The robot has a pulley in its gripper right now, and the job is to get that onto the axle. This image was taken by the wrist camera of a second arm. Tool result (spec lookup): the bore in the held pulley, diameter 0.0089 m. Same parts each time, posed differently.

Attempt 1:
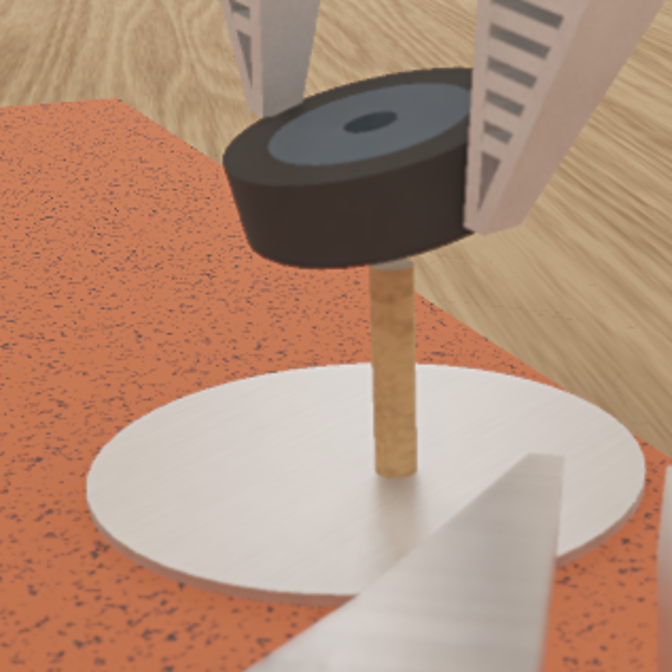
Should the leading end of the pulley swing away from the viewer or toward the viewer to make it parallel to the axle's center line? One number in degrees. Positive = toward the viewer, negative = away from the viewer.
7
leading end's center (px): (392, 203)
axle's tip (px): (391, 263)

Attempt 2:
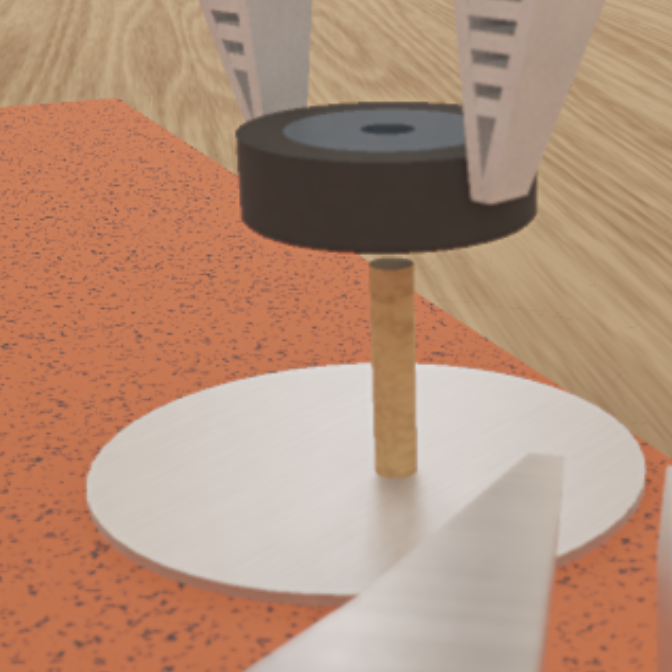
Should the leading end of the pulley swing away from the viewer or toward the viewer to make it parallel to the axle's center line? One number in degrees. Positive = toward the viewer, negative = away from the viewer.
0
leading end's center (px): (390, 214)
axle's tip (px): (391, 263)

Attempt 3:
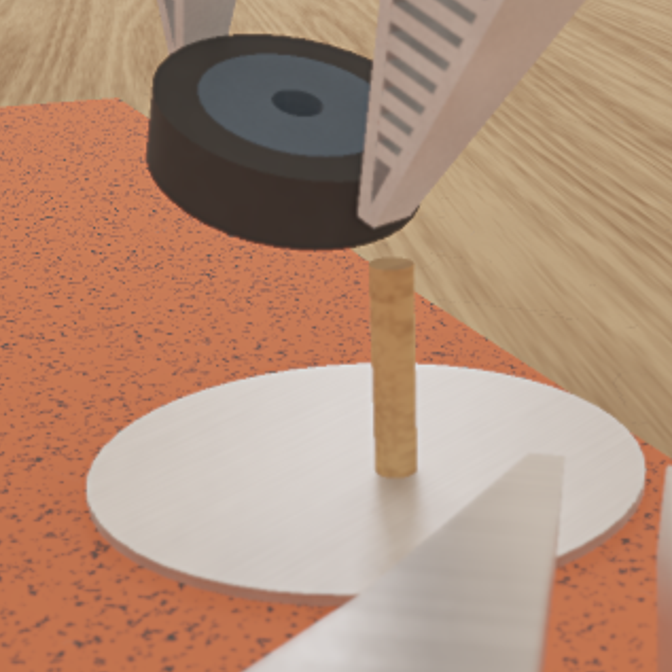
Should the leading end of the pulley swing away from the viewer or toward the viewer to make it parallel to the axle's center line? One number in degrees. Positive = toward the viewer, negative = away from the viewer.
19
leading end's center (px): (286, 173)
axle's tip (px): (391, 263)
